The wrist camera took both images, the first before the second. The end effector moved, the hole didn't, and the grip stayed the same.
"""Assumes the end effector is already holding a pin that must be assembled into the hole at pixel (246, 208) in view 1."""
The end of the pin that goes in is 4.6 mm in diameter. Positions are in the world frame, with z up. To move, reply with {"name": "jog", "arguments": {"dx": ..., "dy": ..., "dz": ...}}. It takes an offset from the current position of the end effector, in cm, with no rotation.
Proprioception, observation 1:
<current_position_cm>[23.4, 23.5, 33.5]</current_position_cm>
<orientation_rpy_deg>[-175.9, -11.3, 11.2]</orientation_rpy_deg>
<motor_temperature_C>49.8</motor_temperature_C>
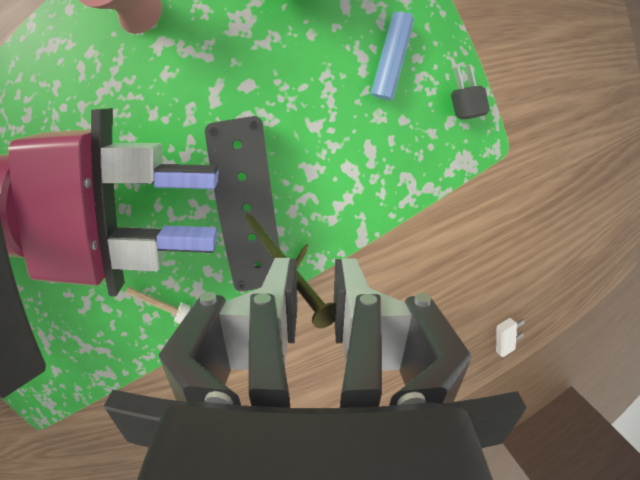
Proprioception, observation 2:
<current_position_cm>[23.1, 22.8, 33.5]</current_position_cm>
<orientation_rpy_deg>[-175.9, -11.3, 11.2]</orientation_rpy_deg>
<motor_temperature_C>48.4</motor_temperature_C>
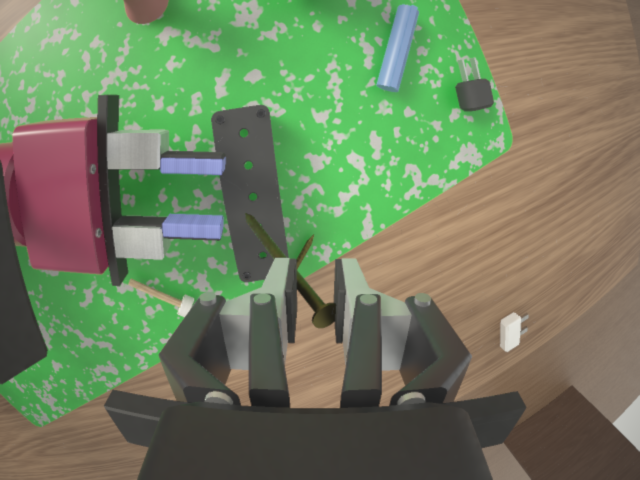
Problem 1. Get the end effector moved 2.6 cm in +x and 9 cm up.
{"name": "jog", "arguments": {"dx": 2.6, "dy": 0.0, "dz": 9.0}}
